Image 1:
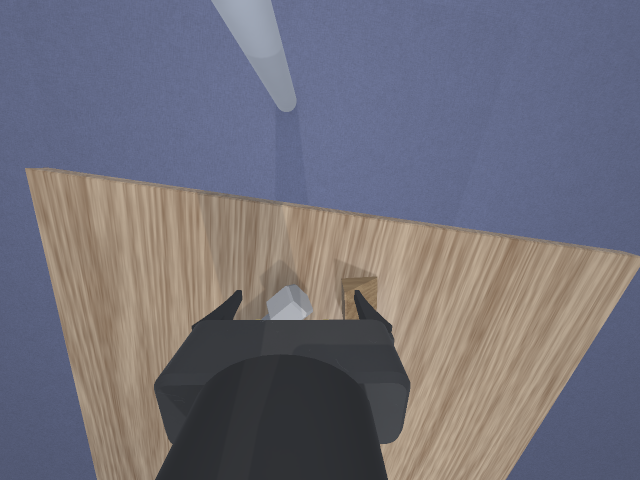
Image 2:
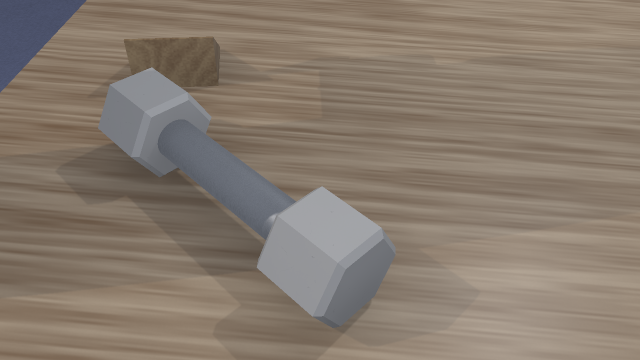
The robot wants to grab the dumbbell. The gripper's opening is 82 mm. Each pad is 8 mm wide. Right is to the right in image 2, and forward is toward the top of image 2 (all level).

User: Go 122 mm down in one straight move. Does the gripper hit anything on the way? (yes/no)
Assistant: no
